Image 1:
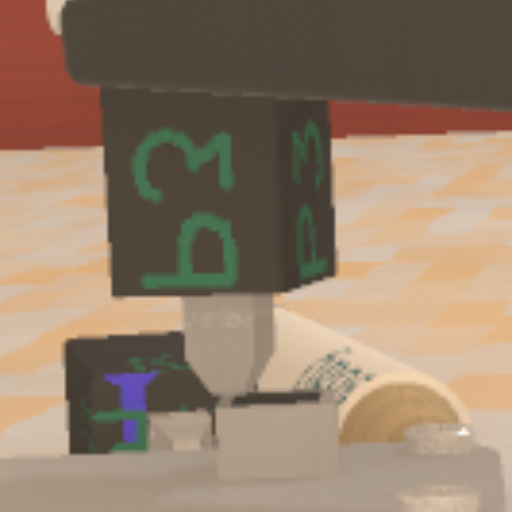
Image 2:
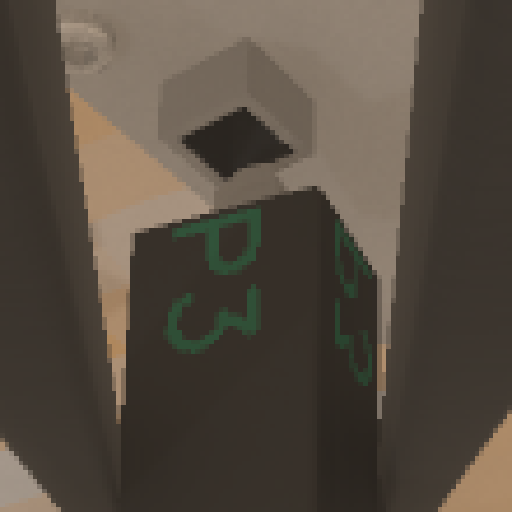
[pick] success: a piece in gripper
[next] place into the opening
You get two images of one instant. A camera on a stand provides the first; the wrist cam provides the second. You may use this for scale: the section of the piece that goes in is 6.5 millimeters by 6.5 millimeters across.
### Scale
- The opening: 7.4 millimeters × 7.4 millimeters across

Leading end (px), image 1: (232, 392)
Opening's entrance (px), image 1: (277, 398)
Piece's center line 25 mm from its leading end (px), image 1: (218, 114)
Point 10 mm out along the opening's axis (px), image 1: (271, 287)
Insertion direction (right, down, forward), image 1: [0.04, 0.99, 0.16]
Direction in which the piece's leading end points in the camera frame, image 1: [0.04, 0.99, 0.14]
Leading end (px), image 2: (260, 174)
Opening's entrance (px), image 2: (236, 146)
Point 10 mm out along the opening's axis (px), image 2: (234, 233)
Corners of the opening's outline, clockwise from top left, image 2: (180, 140), (243, 108), (291, 152), (229, 181)
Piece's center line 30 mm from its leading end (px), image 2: (252, 449)
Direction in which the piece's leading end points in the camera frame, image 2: [0.02, -0.92, 0.39]
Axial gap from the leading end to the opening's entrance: 1 mm
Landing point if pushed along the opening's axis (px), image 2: (260, 169)
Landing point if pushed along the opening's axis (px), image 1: (233, 399)
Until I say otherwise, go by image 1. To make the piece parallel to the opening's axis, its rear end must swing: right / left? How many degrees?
0°
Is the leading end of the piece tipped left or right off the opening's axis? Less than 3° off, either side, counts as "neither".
neither
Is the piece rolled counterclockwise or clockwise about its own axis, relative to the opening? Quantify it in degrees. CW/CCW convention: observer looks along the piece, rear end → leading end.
Clockwise, 13°
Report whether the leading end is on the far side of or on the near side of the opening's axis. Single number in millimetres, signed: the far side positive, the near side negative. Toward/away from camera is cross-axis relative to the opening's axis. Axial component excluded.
0
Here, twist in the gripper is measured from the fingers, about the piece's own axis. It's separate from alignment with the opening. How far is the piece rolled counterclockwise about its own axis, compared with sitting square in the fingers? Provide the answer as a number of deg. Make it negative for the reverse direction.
23
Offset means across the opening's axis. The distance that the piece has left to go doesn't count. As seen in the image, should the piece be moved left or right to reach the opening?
Right
